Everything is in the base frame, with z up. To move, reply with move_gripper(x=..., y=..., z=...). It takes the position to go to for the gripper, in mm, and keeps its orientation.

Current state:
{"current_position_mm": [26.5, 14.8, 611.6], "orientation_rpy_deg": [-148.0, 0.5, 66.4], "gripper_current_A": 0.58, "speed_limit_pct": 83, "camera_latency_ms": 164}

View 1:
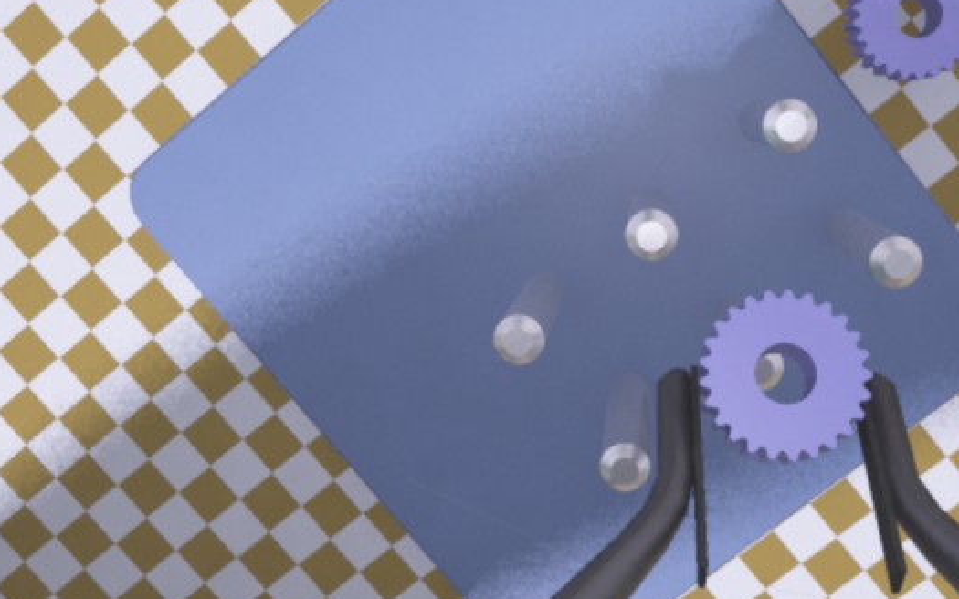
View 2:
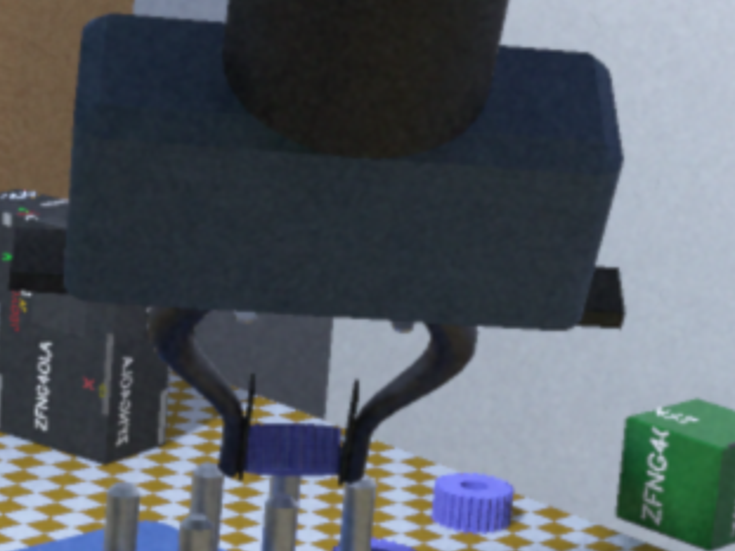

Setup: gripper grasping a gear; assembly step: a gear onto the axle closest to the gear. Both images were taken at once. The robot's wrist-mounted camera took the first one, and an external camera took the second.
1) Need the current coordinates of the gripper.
[26.5, 14.8, 611.6]

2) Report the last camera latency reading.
164 ms
